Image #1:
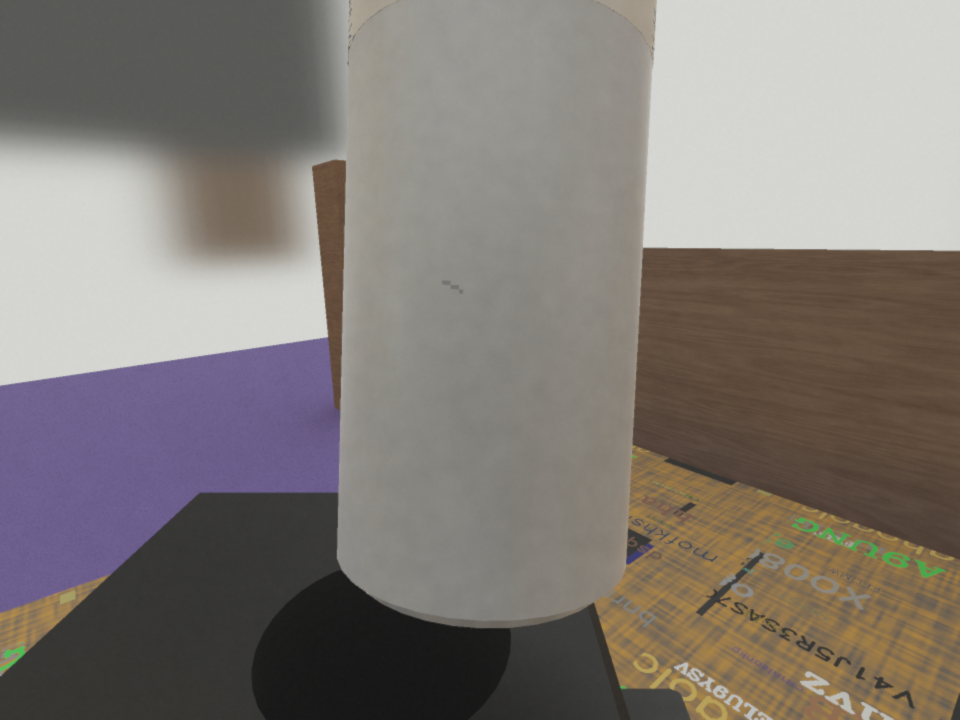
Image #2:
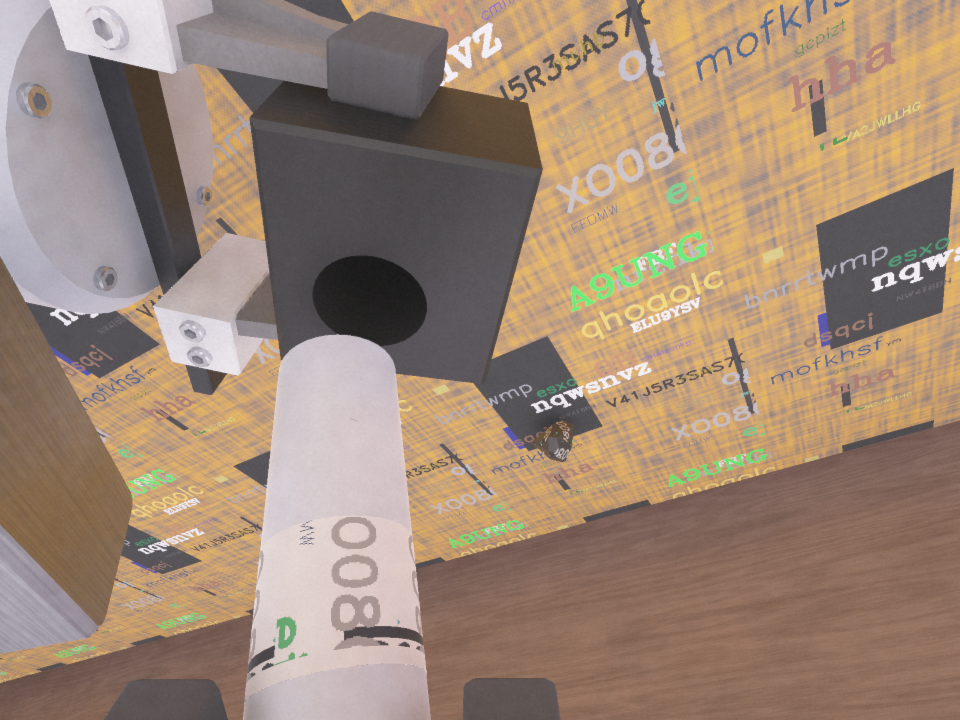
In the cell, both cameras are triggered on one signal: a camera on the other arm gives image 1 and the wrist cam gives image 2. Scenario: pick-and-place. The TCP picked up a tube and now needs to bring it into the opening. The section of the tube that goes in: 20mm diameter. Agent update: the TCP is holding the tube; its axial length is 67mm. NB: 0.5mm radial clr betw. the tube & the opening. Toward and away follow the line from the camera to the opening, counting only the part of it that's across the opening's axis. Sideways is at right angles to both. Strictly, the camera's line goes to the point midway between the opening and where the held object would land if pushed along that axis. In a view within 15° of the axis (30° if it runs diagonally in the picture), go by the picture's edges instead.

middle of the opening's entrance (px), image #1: (386, 634)
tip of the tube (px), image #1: (480, 555)
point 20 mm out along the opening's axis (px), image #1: (374, 409)
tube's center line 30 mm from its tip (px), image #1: (497, 129)
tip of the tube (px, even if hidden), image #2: (338, 370)
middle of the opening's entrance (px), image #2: (370, 304)
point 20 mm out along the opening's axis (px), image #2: (351, 382)
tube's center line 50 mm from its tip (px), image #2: (339, 694)
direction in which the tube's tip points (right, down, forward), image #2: [-0.19, -0.73, 0.66]
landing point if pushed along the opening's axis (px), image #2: (349, 333)
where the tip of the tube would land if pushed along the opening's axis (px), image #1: (480, 672)
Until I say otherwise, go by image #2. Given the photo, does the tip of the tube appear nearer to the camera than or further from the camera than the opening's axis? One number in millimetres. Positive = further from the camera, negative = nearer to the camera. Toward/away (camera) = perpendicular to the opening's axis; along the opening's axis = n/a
8.5
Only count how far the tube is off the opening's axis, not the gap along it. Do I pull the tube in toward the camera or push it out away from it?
Pull it in toward the camera, 8.5 mm.
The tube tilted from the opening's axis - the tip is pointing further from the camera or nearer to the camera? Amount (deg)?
0 degrees
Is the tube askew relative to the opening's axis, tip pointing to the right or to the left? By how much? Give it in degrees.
left, 11 degrees
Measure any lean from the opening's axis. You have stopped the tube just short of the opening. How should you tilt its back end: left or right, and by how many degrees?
Left, 11°
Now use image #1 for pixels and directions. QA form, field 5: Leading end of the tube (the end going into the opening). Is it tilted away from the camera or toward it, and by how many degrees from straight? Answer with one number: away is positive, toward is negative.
-11°
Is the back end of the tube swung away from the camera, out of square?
Yes
